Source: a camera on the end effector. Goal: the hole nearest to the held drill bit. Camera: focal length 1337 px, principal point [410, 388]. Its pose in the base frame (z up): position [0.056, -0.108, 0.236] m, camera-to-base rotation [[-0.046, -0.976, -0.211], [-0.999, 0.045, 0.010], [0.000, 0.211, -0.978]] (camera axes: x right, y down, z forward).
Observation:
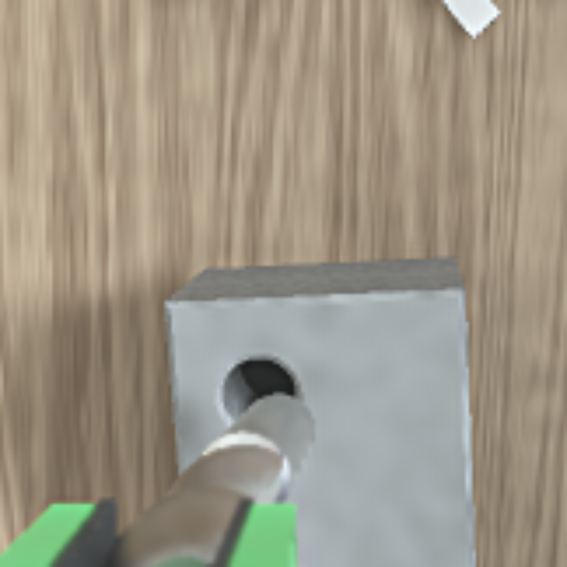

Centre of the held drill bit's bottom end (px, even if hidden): [279, 429]
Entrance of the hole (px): [258, 396]
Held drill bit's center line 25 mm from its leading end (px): [259, 457]
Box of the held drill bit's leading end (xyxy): [250, 400, 308, 458]
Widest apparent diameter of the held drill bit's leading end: 59 px
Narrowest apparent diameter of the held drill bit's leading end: 57 px
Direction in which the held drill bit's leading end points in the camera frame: [0.00, -0.10, 1.00]
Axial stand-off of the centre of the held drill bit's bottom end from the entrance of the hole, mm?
Can't tell exactly when looking along the axis: about 14 to 35 mm. A look from the side would settle it.
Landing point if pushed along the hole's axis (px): [291, 400]
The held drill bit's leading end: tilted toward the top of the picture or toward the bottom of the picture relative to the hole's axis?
Down
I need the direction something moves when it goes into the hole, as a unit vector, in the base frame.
[0.00, 0.00, -1.00]
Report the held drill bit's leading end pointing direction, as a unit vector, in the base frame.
[-0.11, 0.01, -0.99]
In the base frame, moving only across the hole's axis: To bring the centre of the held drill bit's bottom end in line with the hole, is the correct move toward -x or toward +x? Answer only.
+x
